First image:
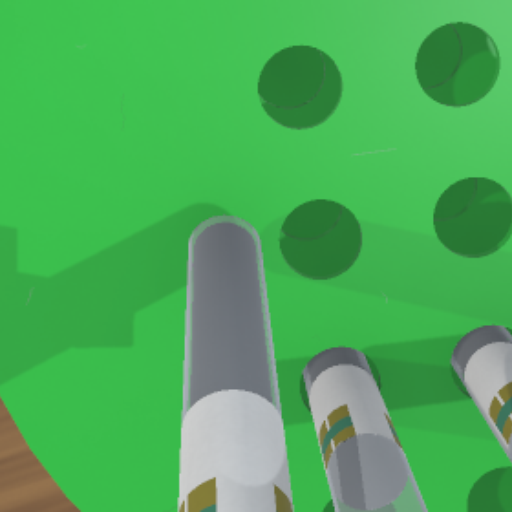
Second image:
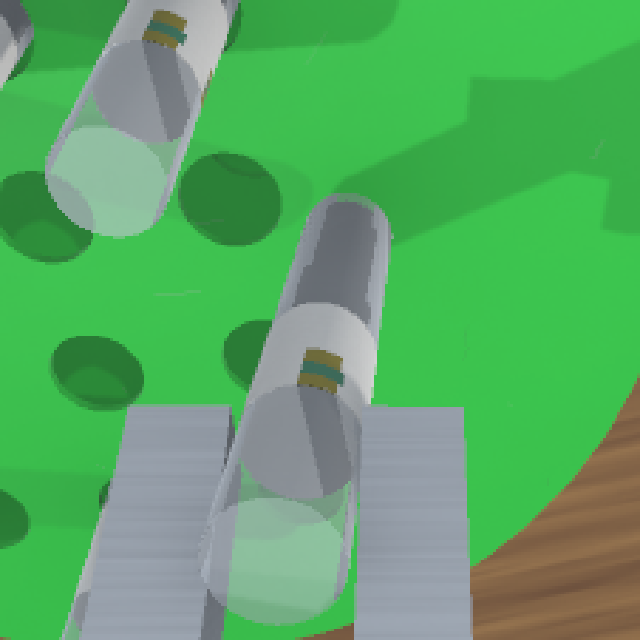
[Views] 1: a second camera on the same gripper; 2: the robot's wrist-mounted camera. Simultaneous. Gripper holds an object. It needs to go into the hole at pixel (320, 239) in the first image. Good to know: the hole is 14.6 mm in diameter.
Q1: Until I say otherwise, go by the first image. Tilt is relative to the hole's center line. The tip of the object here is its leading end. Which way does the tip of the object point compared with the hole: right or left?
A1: Right
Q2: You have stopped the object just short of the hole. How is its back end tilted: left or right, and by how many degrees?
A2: Left, 2.7°
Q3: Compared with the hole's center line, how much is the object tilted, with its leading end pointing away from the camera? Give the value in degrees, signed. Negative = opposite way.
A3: -11.5
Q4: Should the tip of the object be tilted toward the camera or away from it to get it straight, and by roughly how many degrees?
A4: Away from the camera, 11.5°
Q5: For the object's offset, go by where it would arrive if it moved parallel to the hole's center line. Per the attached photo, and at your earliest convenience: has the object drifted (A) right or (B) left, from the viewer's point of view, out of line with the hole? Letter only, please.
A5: B
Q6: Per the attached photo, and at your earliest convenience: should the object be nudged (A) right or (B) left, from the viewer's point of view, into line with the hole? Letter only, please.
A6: A
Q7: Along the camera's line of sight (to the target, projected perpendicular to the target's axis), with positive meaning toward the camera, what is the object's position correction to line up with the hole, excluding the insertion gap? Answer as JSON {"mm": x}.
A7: {"mm": -5.2}
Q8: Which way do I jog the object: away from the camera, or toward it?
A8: away
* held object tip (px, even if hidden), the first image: (224, 244)
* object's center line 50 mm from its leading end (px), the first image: (234, 478)
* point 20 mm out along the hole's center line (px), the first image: (338, 282)
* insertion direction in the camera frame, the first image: [-0.01, -0.12, 0.99]
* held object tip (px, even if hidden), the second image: (348, 234)
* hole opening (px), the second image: (230, 200)
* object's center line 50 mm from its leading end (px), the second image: (314, 381)
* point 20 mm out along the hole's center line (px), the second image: (209, 275)
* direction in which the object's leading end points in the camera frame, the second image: [-0.01, -0.48, 0.88]
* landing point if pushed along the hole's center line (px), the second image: (350, 213)
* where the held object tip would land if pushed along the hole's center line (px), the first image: (223, 233)
